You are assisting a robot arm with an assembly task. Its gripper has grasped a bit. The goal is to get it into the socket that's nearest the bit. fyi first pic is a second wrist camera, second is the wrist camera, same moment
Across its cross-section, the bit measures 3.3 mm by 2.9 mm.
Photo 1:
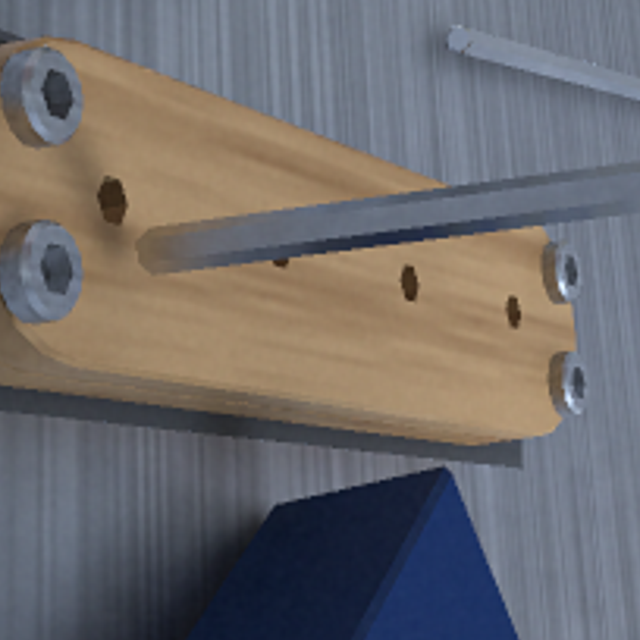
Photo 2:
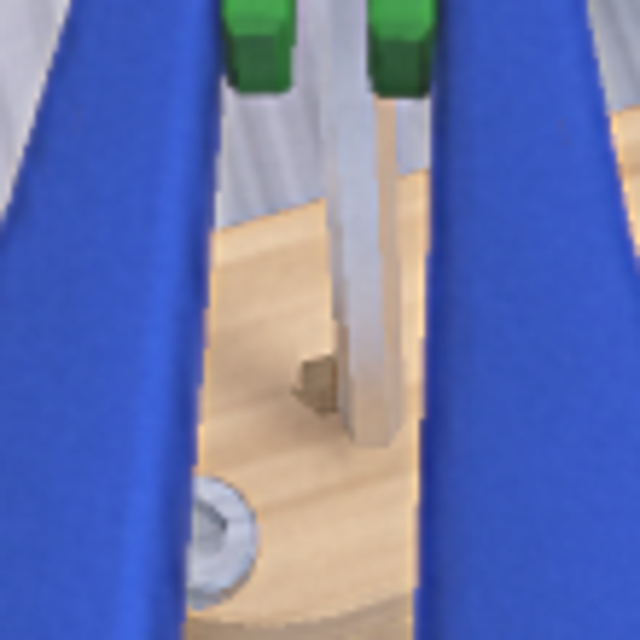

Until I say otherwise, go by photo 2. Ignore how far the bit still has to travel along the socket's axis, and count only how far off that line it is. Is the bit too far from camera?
No

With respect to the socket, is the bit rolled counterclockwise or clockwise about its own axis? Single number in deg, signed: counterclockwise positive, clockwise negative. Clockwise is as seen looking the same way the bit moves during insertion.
-23

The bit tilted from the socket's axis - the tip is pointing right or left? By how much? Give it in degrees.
right, 3 degrees

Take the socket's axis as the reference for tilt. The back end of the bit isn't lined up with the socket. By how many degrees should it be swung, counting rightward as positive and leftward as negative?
+3°

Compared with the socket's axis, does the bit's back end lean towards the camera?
yes

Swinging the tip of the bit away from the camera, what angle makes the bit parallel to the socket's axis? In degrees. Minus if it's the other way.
-4
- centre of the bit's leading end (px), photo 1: (148, 251)
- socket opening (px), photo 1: (112, 200)
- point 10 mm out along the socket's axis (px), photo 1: (243, 178)
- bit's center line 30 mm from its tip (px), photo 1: (539, 200)
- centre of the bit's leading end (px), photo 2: (372, 422)
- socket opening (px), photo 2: (327, 384)
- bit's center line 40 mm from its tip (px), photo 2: (353, 35)
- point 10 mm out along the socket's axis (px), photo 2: (333, 288)
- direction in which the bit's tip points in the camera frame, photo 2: [0.03, 0.62, 0.79]
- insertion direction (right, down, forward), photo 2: [-0.03, 0.67, 0.74]
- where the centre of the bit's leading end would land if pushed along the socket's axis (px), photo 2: (370, 442)
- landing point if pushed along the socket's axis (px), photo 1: (121, 256)
